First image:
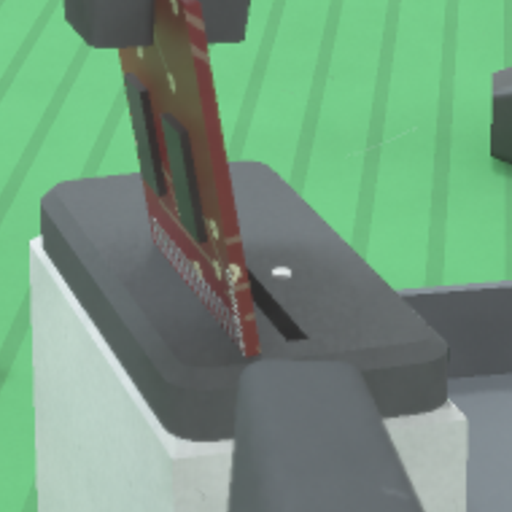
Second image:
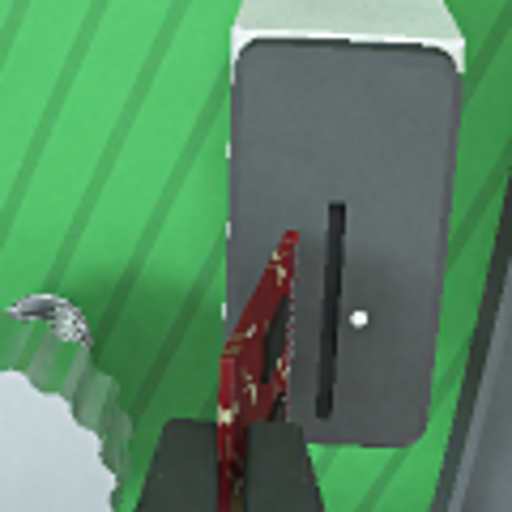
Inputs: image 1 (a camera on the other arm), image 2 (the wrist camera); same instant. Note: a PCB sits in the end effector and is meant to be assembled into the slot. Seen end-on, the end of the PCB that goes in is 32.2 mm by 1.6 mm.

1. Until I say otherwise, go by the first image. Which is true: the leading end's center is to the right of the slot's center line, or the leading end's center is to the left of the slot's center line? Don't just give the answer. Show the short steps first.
Leading end at (204, 296), slot at (246, 279)
Gap along the axis ≈ 0.3 mm
Pushed straight in, it lands at (204, 298)
Its miss has a component of 41.7 px to the left
Scale that way ≈ 9.54 px/mm
Offset = 41.7 / 9.54 = 4.4 mm
Final answer: left
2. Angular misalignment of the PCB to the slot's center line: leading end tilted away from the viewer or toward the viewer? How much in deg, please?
away, 2°
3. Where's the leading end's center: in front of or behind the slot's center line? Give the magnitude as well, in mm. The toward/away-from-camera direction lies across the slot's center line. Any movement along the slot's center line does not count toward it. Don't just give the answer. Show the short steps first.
The first image: leading end at (204, 296), slot at (246, 279)
The second image: leading end at (286, 339), slot at (330, 316)
Let g be the gap along the axis, d the offset away from the first image's camera, and s the offset to the right in the first image
s ≈ -4.4 mm
In the first image it looks -1.7 mm out along the axis: 0.92 g + 0.38 d = -1.7
In the second image it looks 3.1 mm out along the axis: 0.44 g - 0.84 d + 0.33 s = 3.1
Solving: g = 0.3 mm, d = -5.3 mm
Final answer: in front, 5.3 mm
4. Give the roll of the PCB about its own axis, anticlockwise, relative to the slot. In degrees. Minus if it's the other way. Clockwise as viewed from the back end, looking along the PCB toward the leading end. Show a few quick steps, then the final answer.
Across its leading end, its midline runs from (197, 298) to (211, 294)
Matched to the slot, that would run from (197, 298) to (211, 294)
So it's rolled about 0°
Final answer: 0
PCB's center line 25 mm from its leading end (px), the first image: (164, 74)
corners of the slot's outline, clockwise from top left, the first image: (190, 226), (209, 224), (309, 338), (287, 341)
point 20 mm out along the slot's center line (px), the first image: (244, 100)
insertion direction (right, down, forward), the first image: [0.04, 0.96, 0.28]
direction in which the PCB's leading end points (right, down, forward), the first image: [0.19, 0.94, 0.30]
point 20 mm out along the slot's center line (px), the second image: (330, 389)
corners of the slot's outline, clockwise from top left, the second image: (329, 202), (346, 203), (331, 419), (315, 418)
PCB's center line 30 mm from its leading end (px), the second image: (238, 453)
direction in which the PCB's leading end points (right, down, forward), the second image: [0.21, -0.38, 0.90]
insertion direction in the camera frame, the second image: [0.06, -0.39, 0.92]
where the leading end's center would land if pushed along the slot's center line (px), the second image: (287, 337)
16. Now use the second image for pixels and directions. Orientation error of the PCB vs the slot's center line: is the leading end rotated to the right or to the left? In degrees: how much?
right, 9°
